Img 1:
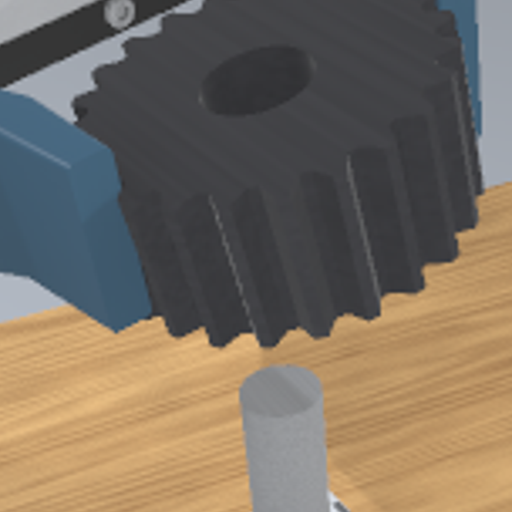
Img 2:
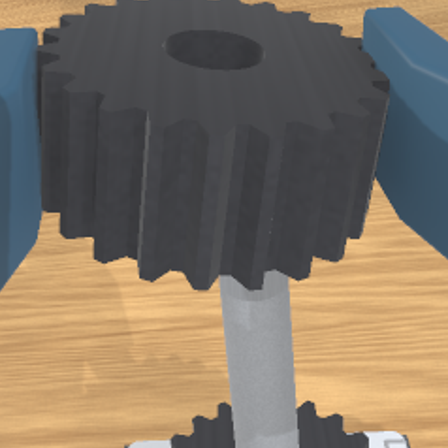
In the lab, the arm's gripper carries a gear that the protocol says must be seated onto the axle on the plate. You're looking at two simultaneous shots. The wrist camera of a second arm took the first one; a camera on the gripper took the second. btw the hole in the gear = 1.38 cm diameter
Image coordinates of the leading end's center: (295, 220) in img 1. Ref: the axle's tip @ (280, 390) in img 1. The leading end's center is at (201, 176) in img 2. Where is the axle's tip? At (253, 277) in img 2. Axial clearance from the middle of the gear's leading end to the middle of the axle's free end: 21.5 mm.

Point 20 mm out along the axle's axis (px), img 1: (269, 263)
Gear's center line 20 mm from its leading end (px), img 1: (256, 80)
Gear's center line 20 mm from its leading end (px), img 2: (214, 49)
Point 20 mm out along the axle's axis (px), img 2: (244, 166)
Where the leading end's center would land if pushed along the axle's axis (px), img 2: (213, 298)
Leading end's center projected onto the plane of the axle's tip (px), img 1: (304, 356)
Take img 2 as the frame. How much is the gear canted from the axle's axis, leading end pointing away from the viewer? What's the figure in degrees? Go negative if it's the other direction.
1
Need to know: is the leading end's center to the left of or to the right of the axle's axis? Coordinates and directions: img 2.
Left
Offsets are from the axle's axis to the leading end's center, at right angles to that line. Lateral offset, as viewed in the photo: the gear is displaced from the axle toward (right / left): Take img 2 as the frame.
Left
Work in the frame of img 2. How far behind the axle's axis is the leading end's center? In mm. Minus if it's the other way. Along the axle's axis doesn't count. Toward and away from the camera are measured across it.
-4.2
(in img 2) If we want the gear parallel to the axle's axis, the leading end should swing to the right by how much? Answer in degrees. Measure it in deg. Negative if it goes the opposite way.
10
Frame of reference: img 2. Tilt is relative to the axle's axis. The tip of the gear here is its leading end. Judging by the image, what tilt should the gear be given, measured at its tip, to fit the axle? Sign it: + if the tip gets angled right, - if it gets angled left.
10°
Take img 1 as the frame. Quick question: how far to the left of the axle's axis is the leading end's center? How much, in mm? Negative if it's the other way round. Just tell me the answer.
-3.6
